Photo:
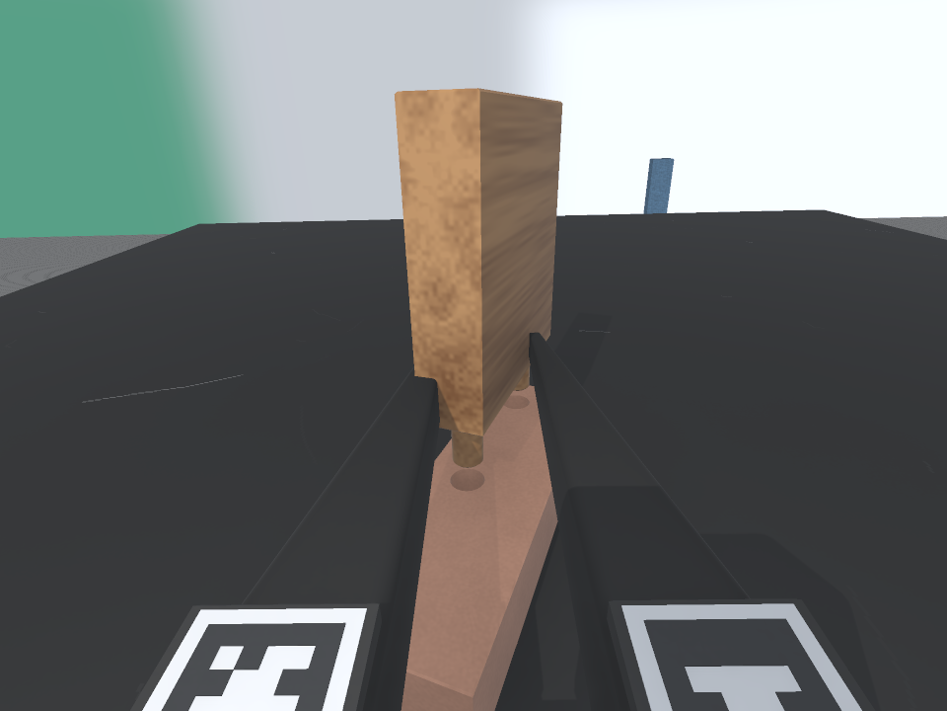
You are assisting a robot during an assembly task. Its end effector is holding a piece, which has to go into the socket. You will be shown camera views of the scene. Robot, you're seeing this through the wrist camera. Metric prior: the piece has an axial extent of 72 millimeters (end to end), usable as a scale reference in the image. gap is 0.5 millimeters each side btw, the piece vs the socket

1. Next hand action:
It's lined up and straight, so slide it straight in.
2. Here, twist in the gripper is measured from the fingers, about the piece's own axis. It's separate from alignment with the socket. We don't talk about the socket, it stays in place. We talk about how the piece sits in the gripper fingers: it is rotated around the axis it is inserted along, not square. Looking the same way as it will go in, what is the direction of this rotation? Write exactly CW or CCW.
CW
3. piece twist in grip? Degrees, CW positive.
+21°
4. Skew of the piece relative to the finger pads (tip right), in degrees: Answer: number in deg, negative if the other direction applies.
-1
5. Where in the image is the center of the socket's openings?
(494, 436)
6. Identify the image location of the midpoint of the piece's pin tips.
(495, 418)
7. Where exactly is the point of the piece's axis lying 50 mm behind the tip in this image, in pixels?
(496, 216)
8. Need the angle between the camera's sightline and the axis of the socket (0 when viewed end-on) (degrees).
56°
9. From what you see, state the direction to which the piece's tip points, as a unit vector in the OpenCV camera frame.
[0.01, 0.91, 0.42]
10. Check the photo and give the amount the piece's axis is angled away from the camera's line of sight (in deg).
58°
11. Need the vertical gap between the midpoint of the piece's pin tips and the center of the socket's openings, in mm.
5 mm
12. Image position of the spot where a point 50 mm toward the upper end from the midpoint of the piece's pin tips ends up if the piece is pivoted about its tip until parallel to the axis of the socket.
(494, 216)
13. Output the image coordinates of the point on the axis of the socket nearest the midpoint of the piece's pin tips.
(494, 418)
